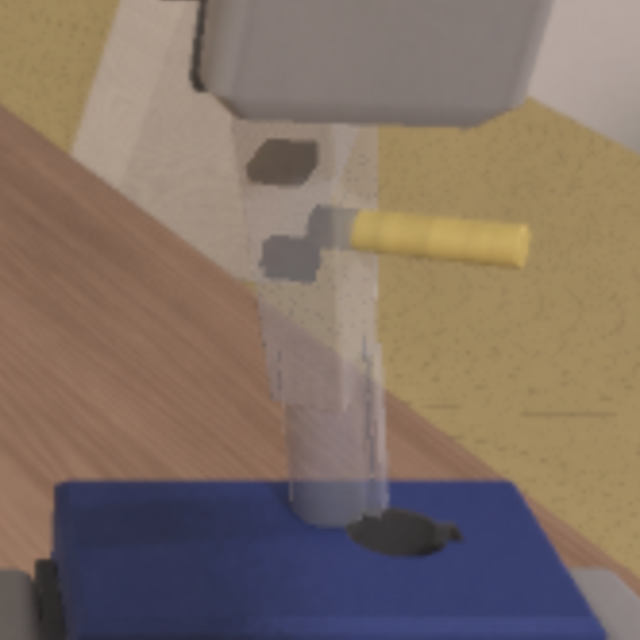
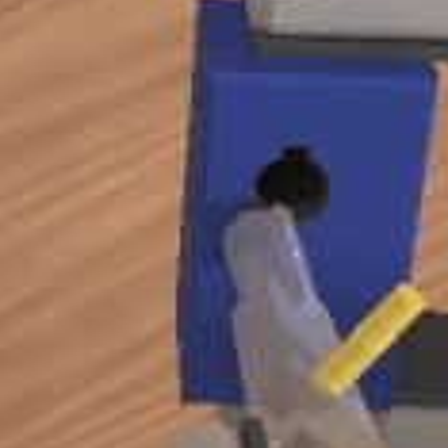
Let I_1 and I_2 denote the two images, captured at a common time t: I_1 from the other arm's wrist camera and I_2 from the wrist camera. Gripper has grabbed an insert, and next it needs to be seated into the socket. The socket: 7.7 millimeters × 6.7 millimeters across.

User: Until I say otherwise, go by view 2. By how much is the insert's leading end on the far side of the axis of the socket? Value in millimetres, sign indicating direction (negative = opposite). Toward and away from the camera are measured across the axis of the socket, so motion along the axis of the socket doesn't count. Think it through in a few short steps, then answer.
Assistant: View 2: tip at (256, 234), socket at (290, 191)
View 1: tip at (332, 502), socket at (396, 531)
Let g be the gap along the axis, d the offset away from view 2's camera, and s the offset to the right in view 2
s ≈ -3.7 mm
In view 2 it looks 3.2 mm out along the axis: 0.44 g + 0.9 d + 0.02 s = 3.2
In view 1 it looks 1.4 mm out along the axis: 0.87 g - 0.25 d - 0.42 s = 1.4
Solving: g = 0.8 mm, d = 3.3 mm
Final answer: 3.3
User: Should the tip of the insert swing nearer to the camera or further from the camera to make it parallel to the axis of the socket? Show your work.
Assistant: If it were straight, the insert would be seen about 27° from end-on
It's seen about 40° from end-on
Its tail end leans 40 - 27 = 13° further from the camera, so its tip points nearer to the camera
Final answer: Further
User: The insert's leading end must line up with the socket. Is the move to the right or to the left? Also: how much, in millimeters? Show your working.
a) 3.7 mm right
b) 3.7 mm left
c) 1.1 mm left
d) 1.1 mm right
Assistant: Tip at (256, 234), socket at (290, 191)
Gap along the axis ≈ 0.8 mm
Pushed straight in, it lands at (255, 230)
Its miss has a component of 40.8 px to the left
Scale that way ≈ 11.15 px/mm
Offset = 40.8 / 11.15 = 3.7 mm
Final answer: a
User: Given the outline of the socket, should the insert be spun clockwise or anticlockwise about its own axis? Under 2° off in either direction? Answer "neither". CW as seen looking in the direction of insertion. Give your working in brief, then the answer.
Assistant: Across its tip, its midline runs from (233, 260) to (279, 208)
Matched to the socket, that would run from (252, 263) to (260, 204)
So it's rolled about 32° clockwise
Final answer: Anticlockwise
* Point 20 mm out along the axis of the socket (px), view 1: (436, 267)
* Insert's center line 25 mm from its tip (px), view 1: (311, 194)
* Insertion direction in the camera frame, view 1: [0.00, 0.87, 0.49]
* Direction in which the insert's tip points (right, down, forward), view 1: [0.19, 0.79, 0.59]
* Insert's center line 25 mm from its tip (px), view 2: (310, 424)
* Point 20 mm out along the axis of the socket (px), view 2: (310, 298)
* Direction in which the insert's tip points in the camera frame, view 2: [-0.06, -0.66, 0.75]
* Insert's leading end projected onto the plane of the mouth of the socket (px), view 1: (330, 512)
